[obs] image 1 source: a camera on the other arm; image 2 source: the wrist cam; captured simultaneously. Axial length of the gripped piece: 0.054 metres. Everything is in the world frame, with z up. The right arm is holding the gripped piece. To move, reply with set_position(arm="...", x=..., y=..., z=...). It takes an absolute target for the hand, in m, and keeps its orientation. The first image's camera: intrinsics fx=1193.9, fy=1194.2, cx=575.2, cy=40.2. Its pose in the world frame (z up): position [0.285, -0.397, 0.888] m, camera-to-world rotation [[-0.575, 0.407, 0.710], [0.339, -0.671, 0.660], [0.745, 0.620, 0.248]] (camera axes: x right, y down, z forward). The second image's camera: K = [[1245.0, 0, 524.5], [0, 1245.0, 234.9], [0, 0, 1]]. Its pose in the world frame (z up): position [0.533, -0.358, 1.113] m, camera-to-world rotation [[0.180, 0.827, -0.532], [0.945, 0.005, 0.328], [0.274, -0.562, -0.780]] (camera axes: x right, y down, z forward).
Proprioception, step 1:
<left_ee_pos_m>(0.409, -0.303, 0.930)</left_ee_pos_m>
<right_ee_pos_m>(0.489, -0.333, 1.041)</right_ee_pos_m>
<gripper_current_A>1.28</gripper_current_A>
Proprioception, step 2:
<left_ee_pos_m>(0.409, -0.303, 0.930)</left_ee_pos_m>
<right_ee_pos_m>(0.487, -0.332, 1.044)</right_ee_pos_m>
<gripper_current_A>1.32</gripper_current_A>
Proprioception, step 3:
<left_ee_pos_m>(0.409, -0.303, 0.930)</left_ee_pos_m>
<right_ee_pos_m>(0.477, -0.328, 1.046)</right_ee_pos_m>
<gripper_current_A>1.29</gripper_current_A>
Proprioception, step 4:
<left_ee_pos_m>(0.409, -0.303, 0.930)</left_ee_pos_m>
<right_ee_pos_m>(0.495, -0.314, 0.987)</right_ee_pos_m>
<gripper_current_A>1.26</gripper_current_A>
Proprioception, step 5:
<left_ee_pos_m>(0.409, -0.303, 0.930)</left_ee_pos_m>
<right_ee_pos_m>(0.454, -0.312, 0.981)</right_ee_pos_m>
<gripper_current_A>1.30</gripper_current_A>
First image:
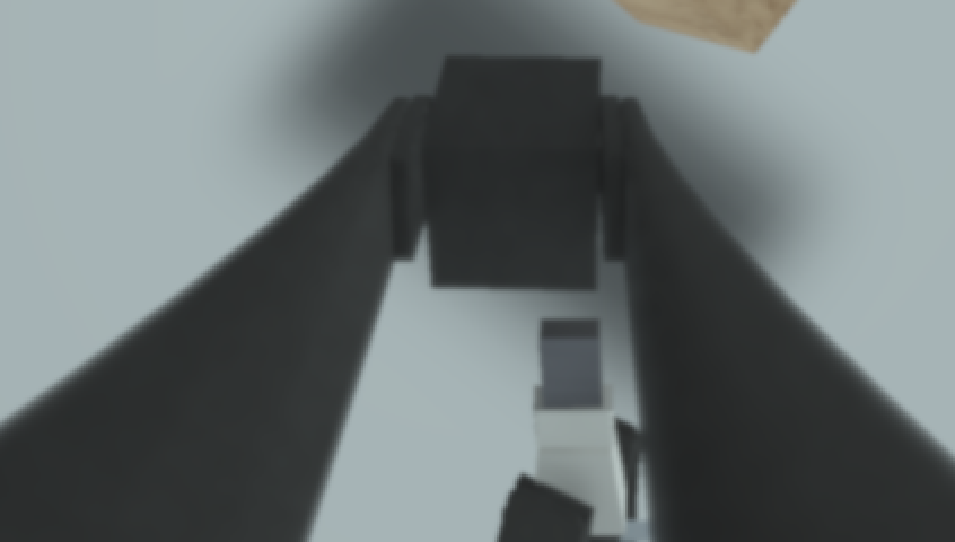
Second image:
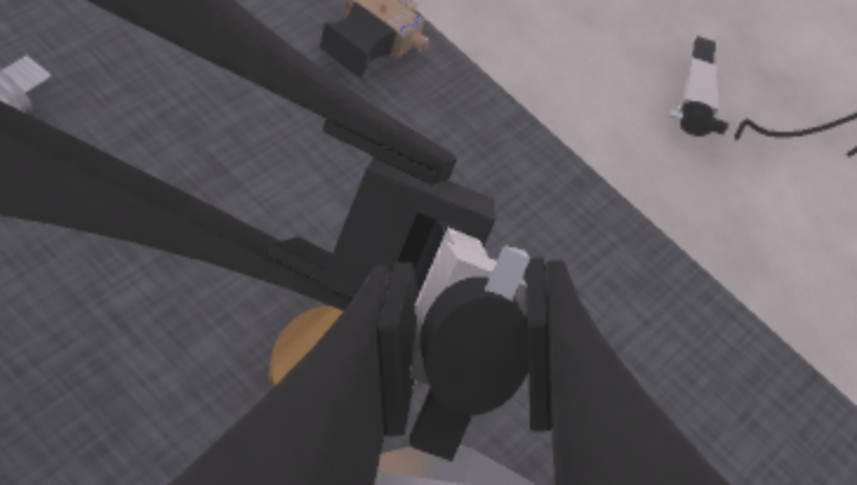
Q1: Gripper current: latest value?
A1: 1.30 A

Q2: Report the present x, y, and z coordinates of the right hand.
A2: (0.454, -0.312, 0.981)

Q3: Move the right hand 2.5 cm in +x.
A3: set_position(arm="right", x=0.479, y=-0.312, z=0.981)

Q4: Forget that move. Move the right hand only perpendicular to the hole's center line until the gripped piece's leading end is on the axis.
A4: set_position(arm="right", x=0.455, y=-0.315, z=0.978)

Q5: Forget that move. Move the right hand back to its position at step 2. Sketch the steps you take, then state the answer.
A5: Now at (0.454, -0.312, 0.981)
Move by (0.033, -0.020, 0.063)
x: 0.454 + 0.033 = 0.487
y: -0.312 - 0.020 = -0.332
z: 0.981 + 0.063 = 1.044
Answer: set_position(arm="right", x=0.487, y=-0.332, z=1.044)
